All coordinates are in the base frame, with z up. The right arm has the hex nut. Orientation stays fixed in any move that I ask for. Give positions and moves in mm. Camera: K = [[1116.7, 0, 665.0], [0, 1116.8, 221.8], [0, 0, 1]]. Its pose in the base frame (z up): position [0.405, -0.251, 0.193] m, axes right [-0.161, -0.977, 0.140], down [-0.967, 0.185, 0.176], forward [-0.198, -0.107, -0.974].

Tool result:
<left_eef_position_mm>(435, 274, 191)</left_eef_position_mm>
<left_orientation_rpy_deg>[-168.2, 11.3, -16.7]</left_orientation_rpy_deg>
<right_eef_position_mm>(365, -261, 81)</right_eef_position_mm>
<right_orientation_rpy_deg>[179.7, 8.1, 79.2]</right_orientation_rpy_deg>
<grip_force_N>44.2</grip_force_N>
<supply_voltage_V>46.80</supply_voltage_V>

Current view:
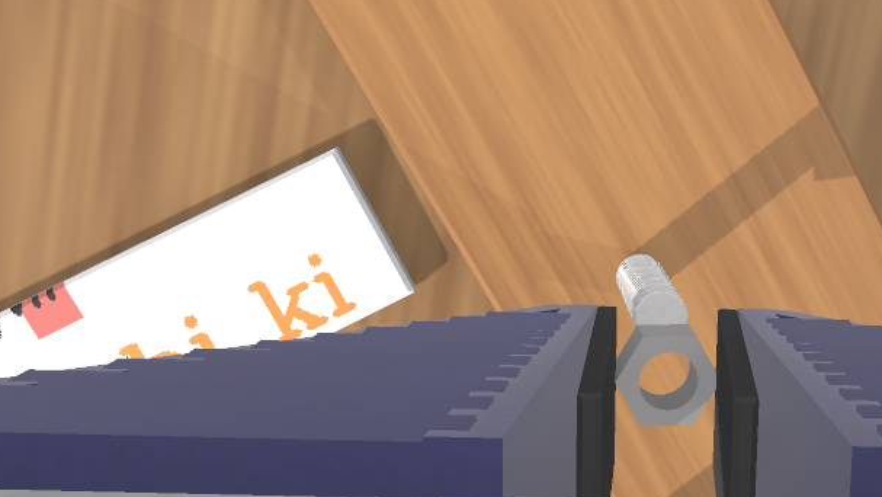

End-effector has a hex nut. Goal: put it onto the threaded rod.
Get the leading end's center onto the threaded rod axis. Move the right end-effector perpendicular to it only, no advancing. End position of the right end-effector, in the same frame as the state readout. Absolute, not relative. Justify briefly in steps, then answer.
Now at (365, -261, 81)
Move by (5, -1, 0)
x: 365 + 5 = 370
y: -261 - 1 = -262
z: 81 + 0 = 81
So: (370, -262, 81)
